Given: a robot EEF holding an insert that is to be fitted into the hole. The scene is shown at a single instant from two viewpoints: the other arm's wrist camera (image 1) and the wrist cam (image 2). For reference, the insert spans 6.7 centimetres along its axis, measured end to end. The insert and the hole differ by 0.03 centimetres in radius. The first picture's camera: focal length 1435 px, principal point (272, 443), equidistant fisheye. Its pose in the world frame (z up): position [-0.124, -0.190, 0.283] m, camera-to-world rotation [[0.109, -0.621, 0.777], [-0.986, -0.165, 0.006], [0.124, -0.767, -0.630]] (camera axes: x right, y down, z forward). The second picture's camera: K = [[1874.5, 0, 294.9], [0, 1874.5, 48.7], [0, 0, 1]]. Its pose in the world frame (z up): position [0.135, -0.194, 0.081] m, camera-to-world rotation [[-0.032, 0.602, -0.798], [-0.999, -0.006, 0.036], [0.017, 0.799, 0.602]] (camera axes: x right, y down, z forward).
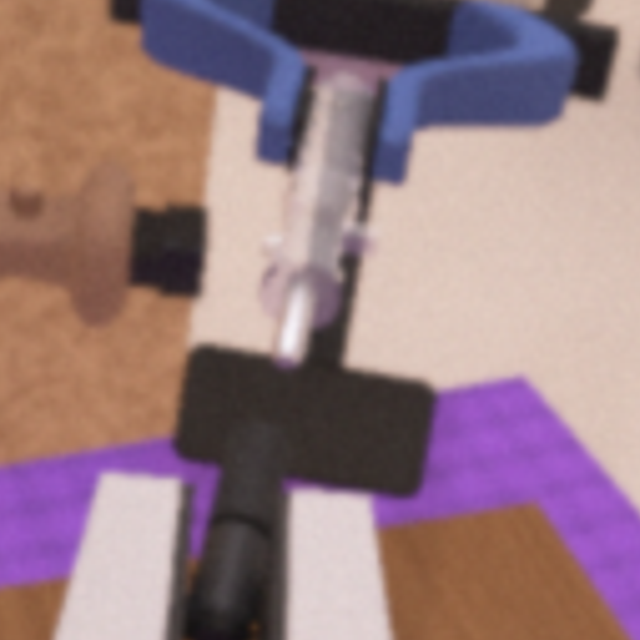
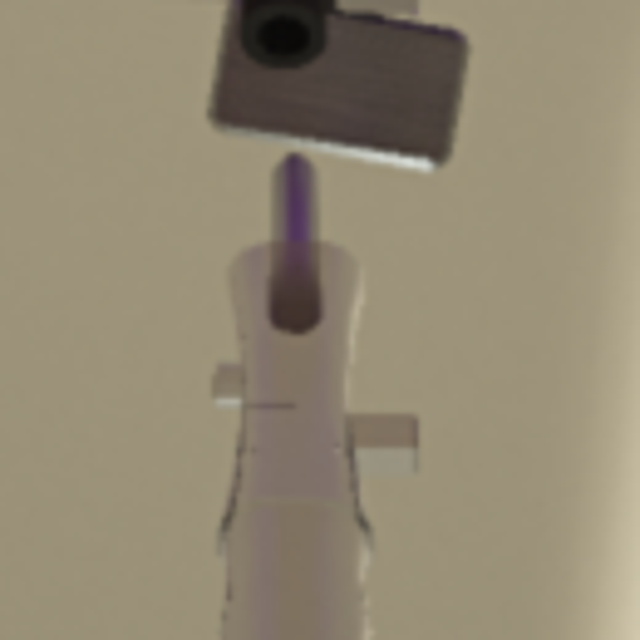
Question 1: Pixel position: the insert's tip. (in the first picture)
(284, 362)
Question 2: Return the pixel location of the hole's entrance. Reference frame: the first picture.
(259, 446)
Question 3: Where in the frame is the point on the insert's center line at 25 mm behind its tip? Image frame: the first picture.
(310, 246)
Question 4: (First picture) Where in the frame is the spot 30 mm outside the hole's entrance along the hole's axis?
(294, 295)
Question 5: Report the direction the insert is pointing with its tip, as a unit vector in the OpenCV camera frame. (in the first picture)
[-0.15, 0.66, -0.73]
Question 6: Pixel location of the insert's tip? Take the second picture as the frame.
(295, 161)
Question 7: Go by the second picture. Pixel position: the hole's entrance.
(283, 36)
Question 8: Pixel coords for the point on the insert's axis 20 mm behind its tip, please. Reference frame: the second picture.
(295, 347)
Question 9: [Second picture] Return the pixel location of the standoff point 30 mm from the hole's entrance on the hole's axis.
(281, 300)
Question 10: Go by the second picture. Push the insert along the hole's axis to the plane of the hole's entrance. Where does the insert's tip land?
(295, 71)
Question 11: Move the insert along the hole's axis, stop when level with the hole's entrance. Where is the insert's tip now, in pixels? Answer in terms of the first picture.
(271, 422)
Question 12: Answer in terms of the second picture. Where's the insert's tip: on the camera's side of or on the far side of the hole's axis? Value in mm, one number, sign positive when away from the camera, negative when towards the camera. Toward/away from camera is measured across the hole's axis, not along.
4
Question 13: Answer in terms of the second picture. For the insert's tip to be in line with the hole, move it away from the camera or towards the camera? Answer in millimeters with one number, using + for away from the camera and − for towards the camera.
-4
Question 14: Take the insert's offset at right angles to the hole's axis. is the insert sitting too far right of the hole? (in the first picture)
yes
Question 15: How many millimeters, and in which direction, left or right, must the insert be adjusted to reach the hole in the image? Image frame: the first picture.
1 mm, left
